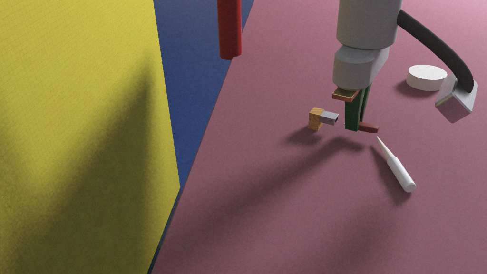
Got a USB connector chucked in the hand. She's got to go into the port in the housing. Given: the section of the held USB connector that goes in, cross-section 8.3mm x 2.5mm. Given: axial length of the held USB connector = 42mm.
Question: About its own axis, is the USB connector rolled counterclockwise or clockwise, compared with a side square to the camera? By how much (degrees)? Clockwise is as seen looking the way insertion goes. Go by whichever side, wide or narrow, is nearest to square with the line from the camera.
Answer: Unclear from this view: probably between 1 deg counterclockwise and 72 deg counterclockwise. I'd look again from closer, or from another side.
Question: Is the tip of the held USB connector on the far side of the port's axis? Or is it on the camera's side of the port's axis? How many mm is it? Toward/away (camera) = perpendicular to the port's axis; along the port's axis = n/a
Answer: Hard to tell from this view: probably between 4.0 mm to the camera's side and 17.0 mm to the far side. A closer look or another angle would help.
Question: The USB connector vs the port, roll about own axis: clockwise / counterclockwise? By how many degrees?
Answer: Can't tell exactly from this view: probably between 62 deg clockwise and 9 deg counterclockwise. I'd look again from closer, or from another side.
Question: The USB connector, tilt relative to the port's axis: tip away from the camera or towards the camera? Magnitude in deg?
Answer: Can't tell exactly from this view: probably between 17 deg towards and 12 deg away. A closer look or another angle would help.
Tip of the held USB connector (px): (344, 122)
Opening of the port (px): (336, 119)
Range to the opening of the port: 53.4 cm
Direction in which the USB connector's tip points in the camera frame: [-0.87, -0.22, 0.43]
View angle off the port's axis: 76 deg
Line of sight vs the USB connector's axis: 77 deg
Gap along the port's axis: 9.5 mm
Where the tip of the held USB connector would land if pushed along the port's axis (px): (337, 121)
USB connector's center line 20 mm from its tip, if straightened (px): (360, 126)
